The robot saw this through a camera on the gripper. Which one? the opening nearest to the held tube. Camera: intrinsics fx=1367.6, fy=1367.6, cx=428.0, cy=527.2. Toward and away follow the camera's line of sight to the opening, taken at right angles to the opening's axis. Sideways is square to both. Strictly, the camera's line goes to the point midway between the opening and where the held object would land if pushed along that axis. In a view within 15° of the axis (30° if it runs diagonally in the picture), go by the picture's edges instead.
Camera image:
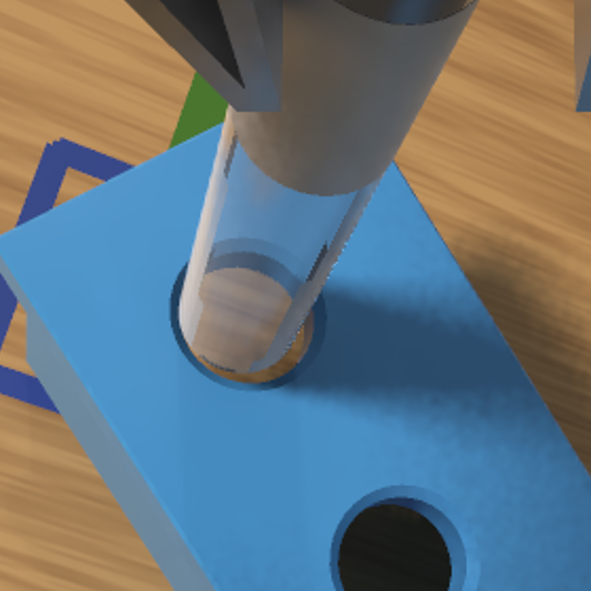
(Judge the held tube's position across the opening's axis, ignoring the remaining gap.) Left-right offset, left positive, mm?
0.8 mm

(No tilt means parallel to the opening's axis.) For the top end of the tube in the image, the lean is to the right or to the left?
left

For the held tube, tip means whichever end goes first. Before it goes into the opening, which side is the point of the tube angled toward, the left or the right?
It's angled toward the right.

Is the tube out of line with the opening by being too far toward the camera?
Yes

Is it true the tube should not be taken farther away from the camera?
No
